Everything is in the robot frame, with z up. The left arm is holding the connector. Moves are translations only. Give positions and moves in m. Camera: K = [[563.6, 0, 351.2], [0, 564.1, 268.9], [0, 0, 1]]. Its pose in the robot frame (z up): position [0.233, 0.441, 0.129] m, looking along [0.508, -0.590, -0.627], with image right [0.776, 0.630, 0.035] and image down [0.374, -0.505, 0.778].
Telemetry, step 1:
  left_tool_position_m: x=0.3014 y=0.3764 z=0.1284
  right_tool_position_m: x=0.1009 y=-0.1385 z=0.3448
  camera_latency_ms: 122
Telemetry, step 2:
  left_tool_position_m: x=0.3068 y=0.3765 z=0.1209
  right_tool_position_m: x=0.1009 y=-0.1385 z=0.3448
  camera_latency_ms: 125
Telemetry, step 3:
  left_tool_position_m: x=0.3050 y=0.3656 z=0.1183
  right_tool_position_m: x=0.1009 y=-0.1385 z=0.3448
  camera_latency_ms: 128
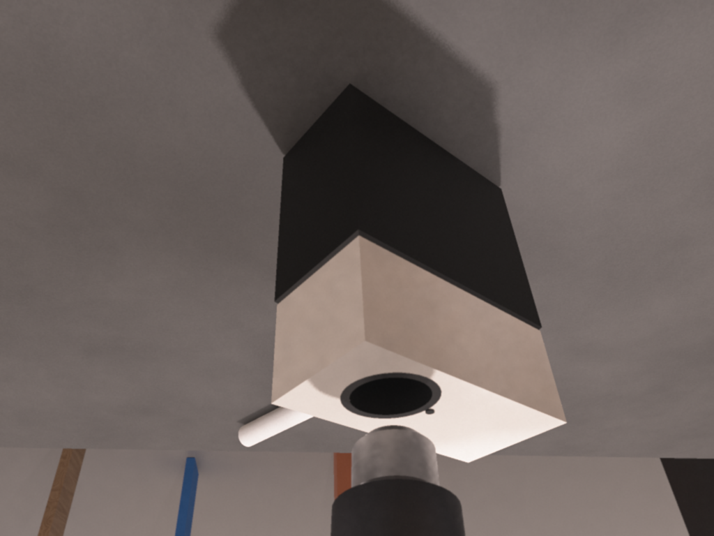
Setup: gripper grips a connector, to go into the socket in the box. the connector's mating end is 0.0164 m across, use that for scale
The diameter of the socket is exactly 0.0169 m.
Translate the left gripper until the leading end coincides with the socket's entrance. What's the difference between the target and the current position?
x=-0.0021 y=0.0025 z=-0.0079
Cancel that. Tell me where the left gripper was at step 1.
x=0.3014 y=0.3764 z=0.1284
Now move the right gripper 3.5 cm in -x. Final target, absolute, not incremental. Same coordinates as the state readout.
x=0.0659 y=-0.1385 z=0.3448
